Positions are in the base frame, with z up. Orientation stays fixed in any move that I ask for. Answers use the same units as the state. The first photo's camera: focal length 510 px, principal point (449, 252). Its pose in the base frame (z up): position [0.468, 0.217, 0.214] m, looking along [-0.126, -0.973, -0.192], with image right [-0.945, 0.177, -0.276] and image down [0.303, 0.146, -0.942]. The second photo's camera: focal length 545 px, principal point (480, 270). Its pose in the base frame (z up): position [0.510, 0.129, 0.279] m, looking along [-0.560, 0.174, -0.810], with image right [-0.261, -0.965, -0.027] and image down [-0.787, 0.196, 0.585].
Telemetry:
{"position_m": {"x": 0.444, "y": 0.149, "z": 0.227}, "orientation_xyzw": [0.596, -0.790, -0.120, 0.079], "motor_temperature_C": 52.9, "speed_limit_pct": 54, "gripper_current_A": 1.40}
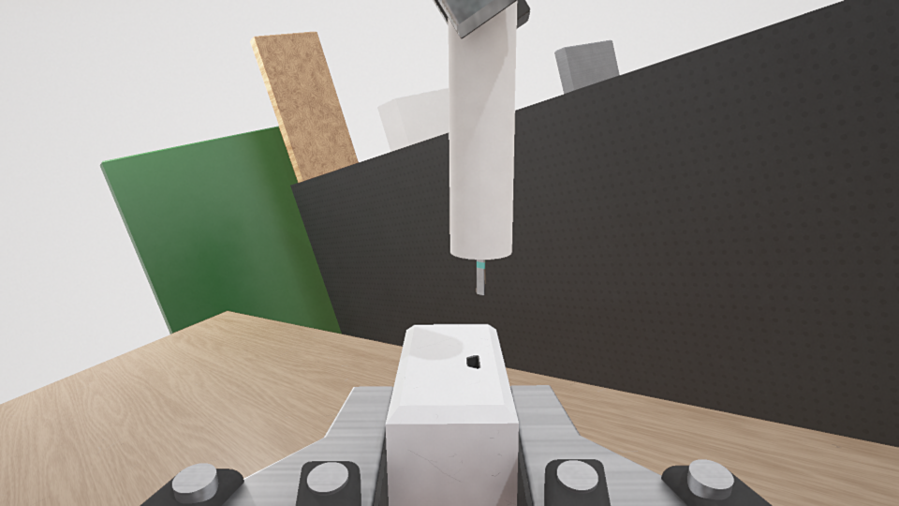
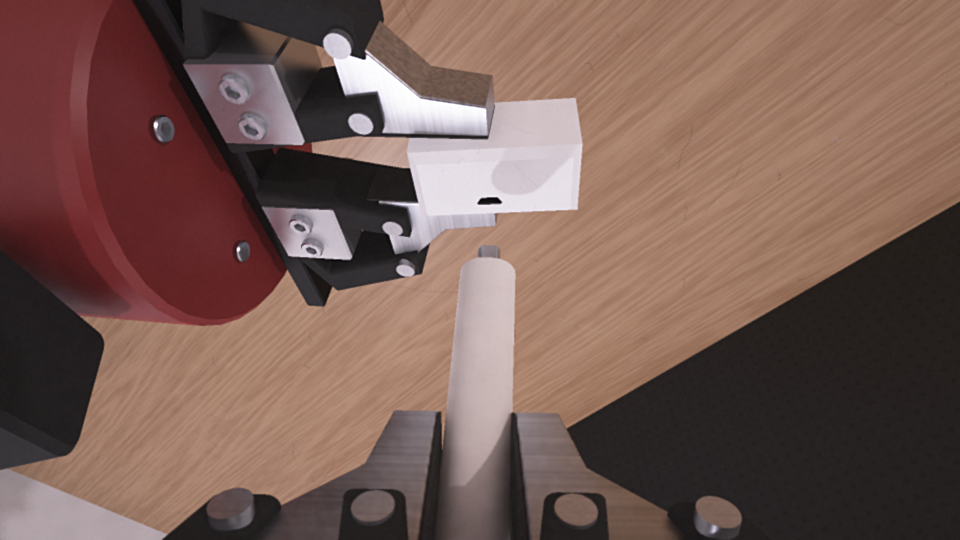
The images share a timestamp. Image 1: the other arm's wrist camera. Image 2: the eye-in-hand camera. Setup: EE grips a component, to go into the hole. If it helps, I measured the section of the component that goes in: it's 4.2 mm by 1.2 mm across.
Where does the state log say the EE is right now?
{"x": 0.444, "y": 0.149, "z": 0.227}
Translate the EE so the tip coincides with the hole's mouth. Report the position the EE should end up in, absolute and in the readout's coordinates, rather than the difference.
{"x": 0.448, "y": 0.148, "z": 0.216}
